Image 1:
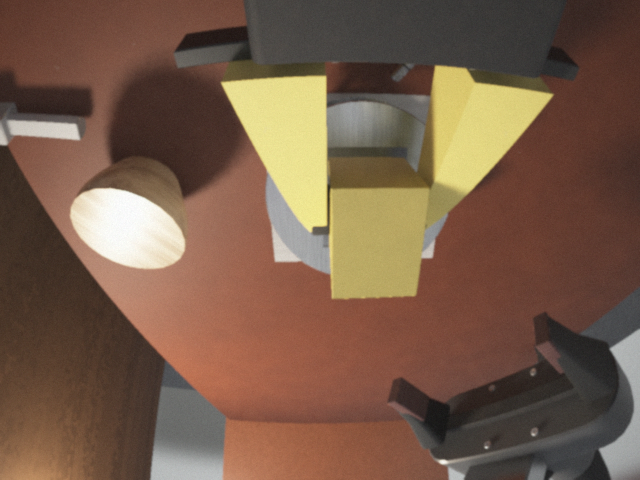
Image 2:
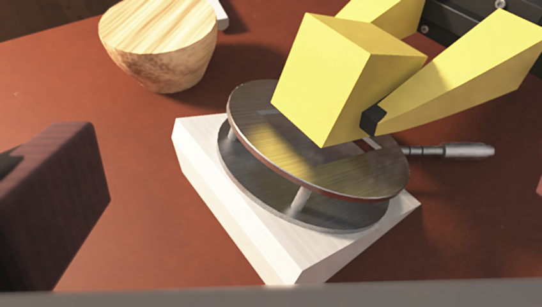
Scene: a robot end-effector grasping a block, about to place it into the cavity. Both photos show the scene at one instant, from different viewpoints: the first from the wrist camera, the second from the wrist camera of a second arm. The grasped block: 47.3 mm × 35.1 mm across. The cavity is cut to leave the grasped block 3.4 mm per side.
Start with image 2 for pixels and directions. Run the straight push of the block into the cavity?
Yes. It's lined up and straight, so slide it straight in.

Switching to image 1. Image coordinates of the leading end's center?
(365, 204)

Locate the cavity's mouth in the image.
(363, 199)

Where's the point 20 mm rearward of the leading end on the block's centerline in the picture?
(370, 221)

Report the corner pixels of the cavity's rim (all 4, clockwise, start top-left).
(320, 147), (407, 147), (400, 245), (323, 247)

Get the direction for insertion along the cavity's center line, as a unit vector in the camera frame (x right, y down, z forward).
[0.00, -0.47, 0.89]

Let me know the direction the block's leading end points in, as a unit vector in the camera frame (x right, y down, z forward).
[0.00, -0.47, 0.88]

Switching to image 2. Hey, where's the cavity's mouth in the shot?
(321, 130)

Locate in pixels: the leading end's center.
(327, 119)

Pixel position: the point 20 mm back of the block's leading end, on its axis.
(345, 83)

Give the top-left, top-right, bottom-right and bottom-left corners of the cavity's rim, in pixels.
(256, 110), (326, 103), (381, 147), (314, 166)

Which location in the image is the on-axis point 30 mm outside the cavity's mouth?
(349, 76)

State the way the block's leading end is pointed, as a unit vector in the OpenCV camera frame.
[-0.33, 0.77, 0.54]

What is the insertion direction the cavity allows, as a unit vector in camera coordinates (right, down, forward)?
[-0.34, 0.77, 0.54]

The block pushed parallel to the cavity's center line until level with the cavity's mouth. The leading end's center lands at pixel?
(321, 130)

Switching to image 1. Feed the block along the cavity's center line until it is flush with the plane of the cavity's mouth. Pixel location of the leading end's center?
(363, 199)
